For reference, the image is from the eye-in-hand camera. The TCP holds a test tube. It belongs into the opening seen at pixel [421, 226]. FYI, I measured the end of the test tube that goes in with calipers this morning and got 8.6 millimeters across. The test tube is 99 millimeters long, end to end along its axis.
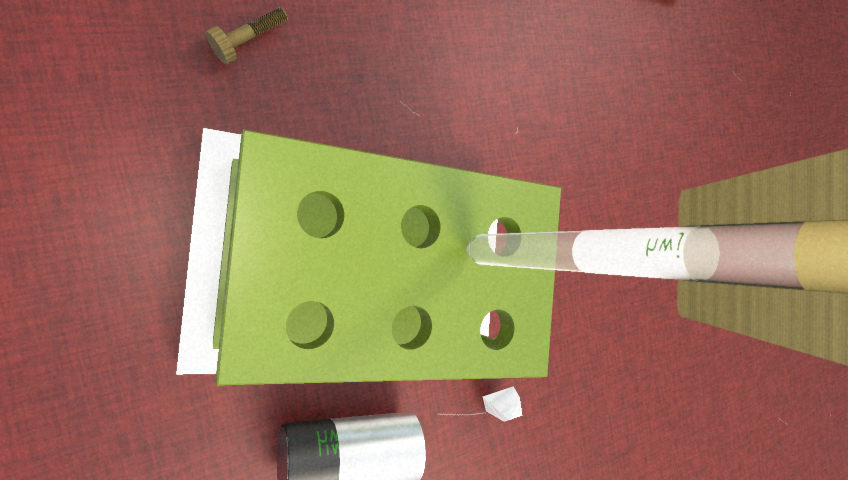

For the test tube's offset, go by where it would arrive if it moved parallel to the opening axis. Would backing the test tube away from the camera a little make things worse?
Yes
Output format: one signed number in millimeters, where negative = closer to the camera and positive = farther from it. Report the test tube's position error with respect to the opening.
15.3
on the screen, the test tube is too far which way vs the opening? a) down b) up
a
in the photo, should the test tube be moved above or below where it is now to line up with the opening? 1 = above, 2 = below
1
